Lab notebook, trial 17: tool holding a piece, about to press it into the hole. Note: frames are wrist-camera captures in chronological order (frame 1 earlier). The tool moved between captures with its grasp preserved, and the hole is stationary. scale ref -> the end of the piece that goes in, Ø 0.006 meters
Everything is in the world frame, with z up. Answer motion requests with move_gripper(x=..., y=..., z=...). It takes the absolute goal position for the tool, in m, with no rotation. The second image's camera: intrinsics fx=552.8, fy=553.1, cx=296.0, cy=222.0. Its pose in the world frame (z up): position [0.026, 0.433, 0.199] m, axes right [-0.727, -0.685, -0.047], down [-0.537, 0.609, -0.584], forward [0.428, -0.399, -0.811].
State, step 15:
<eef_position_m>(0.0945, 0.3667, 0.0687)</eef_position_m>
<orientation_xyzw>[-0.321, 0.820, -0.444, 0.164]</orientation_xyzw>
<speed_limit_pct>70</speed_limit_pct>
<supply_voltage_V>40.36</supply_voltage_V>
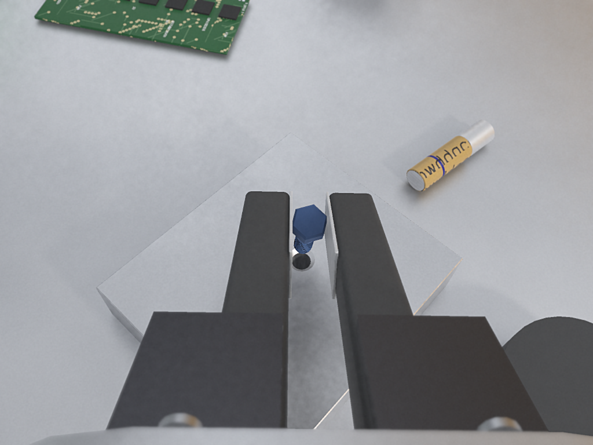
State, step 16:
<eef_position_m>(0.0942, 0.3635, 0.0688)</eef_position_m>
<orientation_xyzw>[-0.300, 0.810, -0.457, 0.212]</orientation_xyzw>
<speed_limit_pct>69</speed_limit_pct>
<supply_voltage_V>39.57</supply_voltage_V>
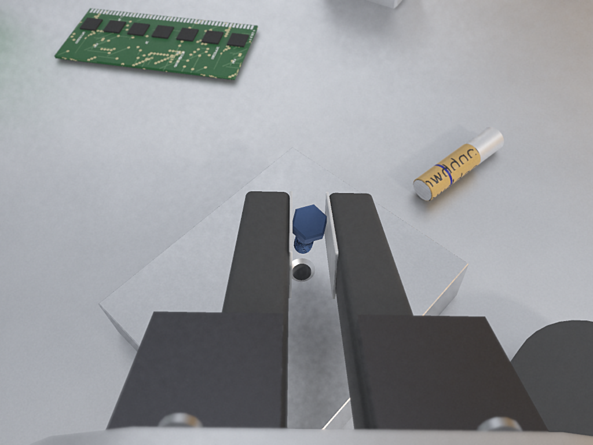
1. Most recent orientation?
[-0.300, 0.810, -0.457, 0.212]
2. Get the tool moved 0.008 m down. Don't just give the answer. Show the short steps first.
Now at (0.0942, 0.3635, 0.0688)
Move by (0.0000, 0.0000, -0.0080)
x: 0.0942 + 0.0000 = 0.0942
y: 0.3635 + 0.0000 = 0.3635
z: 0.0688 - 0.0080 = 0.0608
Answer: move_gripper(x=0.0942, y=0.3635, z=0.0608)
